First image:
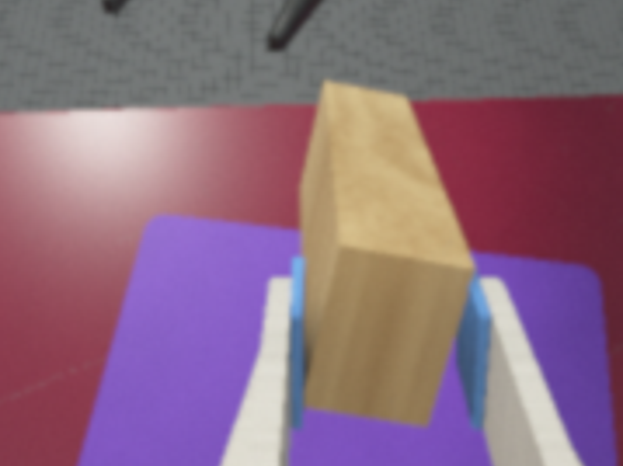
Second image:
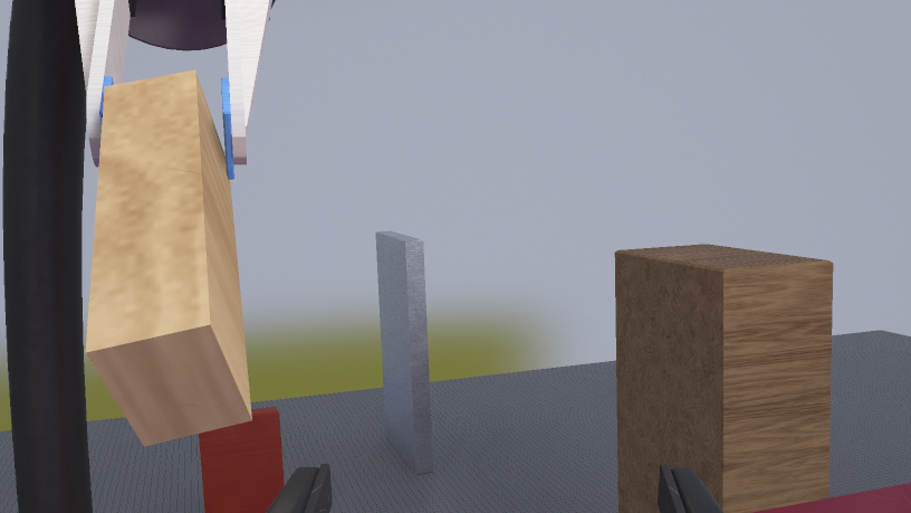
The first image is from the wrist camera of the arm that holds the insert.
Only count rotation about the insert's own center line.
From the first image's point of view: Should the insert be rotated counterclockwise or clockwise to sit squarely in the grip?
Counterclockwise

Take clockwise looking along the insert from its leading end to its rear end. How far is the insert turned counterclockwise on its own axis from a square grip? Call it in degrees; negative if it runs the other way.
+12
